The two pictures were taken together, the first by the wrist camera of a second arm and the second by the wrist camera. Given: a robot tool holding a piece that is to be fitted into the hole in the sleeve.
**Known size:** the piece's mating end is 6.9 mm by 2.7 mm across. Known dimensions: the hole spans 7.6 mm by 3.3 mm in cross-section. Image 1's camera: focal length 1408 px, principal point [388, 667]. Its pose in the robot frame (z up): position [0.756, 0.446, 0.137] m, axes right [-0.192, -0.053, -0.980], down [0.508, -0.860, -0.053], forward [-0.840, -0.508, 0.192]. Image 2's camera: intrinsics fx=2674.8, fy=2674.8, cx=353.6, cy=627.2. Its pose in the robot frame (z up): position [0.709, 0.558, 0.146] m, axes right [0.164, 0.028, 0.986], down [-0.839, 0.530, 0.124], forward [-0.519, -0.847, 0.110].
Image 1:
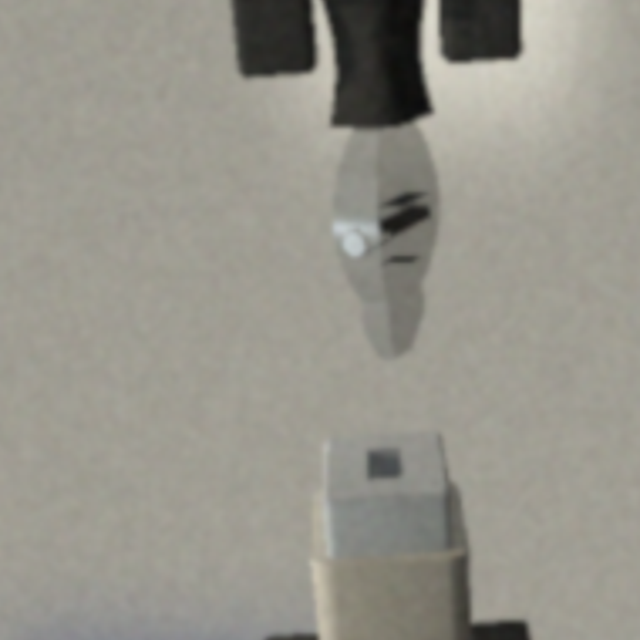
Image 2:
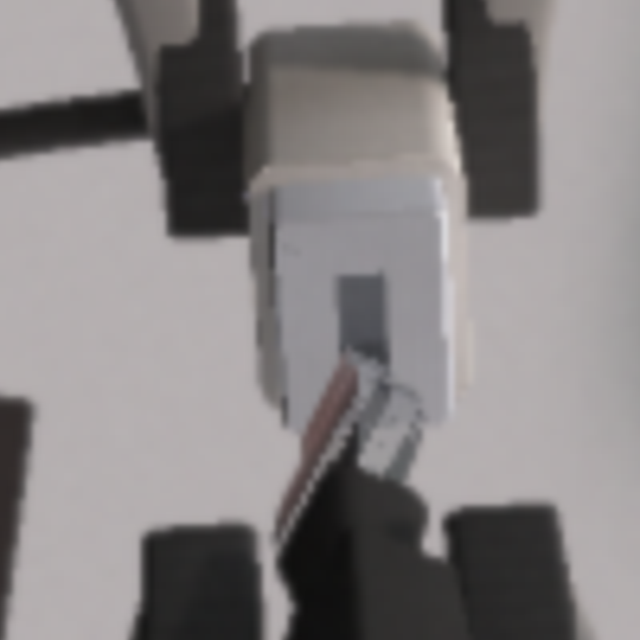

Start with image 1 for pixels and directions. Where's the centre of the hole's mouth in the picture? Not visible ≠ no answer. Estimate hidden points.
[384, 463]
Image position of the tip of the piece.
[396, 353]
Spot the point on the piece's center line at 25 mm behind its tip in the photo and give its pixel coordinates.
[378, 59]
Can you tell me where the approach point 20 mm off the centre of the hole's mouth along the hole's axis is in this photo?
[370, 254]
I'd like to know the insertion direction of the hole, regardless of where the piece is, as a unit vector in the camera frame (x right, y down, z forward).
[0.06, 0.86, 0.51]
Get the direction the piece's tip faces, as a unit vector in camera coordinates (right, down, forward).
[0.06, 0.86, 0.51]
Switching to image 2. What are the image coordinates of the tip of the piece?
[341, 380]
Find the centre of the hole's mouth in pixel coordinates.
[363, 325]
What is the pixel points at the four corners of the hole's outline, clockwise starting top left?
[335, 276], [385, 273], [390, 374], [342, 377]
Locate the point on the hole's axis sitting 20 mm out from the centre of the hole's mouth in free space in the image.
[375, 468]
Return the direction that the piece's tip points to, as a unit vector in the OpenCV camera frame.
[-0.03, -0.53, 0.85]
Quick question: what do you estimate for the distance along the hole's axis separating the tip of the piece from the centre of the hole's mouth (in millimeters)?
11.3 mm
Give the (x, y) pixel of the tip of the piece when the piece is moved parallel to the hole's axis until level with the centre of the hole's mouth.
[336, 304]
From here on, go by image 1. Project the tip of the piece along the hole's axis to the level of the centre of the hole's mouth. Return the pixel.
[403, 468]
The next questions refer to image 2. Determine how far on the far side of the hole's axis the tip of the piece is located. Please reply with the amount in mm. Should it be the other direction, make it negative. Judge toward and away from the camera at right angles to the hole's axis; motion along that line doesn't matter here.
-1.8
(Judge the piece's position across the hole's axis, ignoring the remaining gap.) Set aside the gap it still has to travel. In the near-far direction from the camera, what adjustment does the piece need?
Move it farther from the camera.
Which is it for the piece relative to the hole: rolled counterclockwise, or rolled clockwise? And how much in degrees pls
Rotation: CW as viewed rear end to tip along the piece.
Clockwise, 29.0°
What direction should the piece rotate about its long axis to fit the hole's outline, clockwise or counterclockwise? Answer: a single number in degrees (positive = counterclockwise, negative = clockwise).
29.0
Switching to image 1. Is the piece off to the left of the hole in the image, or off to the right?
It's off to the right.
